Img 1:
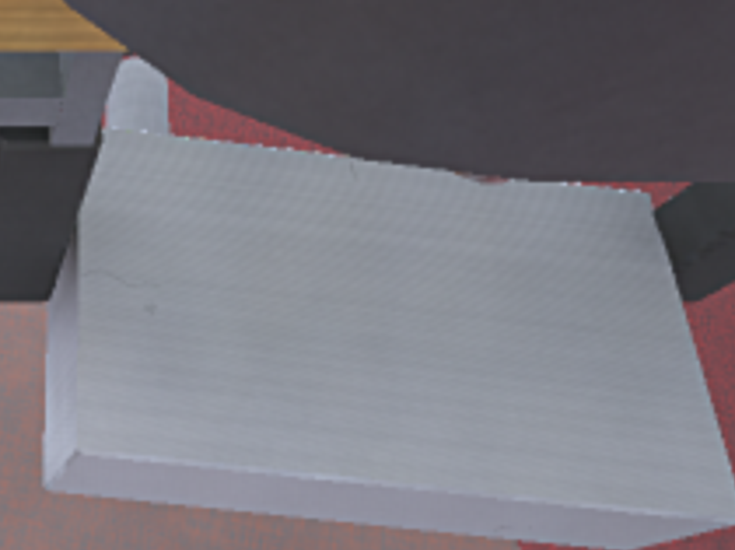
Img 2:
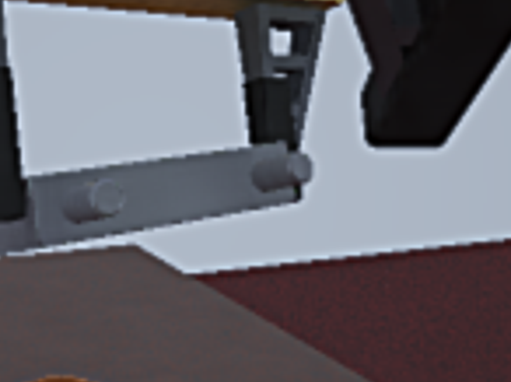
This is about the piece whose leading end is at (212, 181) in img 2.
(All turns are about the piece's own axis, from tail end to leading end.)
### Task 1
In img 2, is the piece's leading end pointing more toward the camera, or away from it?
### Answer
toward
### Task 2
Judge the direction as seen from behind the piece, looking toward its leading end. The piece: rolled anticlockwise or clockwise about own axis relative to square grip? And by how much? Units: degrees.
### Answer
clockwise, 5°
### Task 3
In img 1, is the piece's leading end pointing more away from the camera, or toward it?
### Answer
away
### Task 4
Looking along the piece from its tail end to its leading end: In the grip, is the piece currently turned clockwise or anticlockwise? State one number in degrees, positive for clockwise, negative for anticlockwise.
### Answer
5
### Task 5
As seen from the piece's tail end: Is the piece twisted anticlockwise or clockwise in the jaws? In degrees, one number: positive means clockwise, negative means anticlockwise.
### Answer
5
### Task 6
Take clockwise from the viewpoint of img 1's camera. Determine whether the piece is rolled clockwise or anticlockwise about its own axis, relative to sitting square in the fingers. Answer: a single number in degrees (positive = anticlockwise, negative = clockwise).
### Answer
-5
